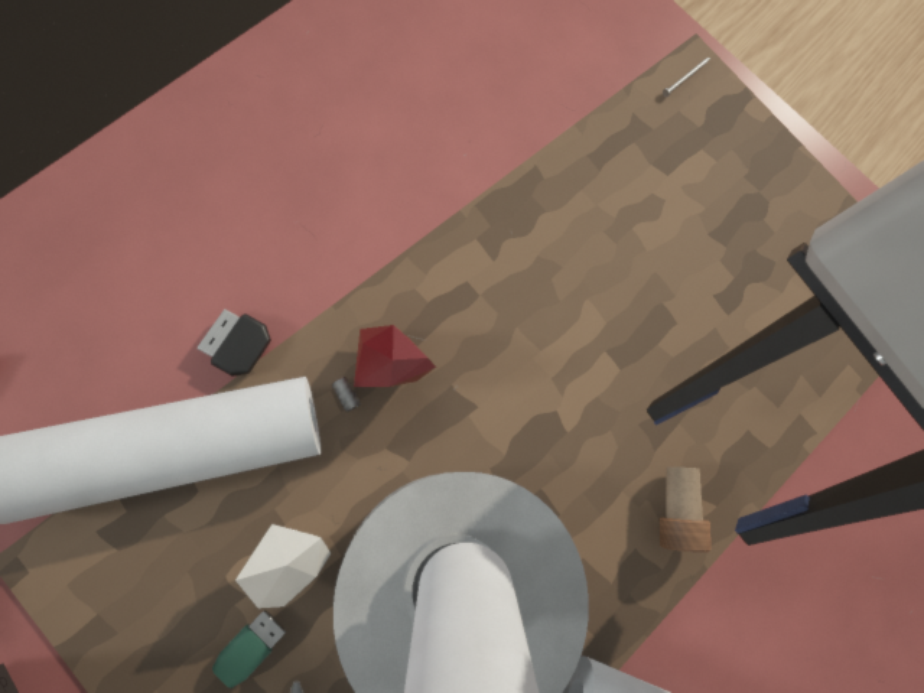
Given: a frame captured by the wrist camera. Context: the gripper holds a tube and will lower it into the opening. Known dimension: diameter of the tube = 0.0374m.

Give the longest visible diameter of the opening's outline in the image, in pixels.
96 px

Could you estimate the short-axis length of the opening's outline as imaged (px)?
88 px

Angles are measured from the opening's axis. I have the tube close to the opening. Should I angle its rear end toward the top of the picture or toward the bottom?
Top

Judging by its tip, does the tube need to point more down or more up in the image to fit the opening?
down

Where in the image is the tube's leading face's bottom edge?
(465, 635)

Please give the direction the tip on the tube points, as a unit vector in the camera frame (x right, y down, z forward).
[-0.01, -0.02, 1.00]

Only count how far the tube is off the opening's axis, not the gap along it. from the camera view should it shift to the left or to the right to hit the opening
to the left

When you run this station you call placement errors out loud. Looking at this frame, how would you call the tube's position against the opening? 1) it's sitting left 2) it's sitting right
2

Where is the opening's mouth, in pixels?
(457, 590)

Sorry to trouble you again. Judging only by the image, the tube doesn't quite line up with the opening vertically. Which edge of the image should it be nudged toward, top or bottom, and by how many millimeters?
Bottom, 2.5 mm

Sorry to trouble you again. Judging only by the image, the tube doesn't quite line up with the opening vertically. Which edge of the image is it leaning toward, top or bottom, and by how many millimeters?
Top, 2.5 mm

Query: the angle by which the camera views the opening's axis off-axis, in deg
13 degrees

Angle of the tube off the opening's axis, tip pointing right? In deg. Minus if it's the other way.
7

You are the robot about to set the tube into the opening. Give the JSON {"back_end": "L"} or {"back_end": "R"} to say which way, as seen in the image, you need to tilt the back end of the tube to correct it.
{"back_end": "R"}

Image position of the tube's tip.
(465, 589)

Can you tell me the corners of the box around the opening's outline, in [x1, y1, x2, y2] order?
[412, 542, 500, 638]

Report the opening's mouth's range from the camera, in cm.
26.0 cm

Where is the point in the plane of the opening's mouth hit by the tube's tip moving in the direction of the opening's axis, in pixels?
(461, 583)

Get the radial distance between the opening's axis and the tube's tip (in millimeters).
3.1 mm
